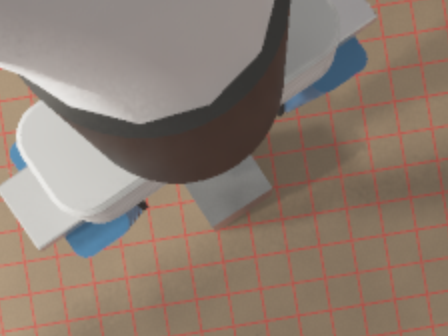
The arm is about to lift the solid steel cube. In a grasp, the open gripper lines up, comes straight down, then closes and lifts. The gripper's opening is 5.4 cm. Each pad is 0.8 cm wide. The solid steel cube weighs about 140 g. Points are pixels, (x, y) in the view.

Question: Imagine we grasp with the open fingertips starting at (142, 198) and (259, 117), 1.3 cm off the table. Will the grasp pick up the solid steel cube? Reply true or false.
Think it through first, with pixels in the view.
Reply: Way in: clear.
The fingers overlap it by 1.3 cm from their tips.
Width at the pads: 2.6 cm
Once gripped, the pads press on it head-on.
Weight: about 140 g
Center of mass: (224, 181), 1.2 cm horizontally from the middle of where it's gripped
The pads can hold that.
Answer: true
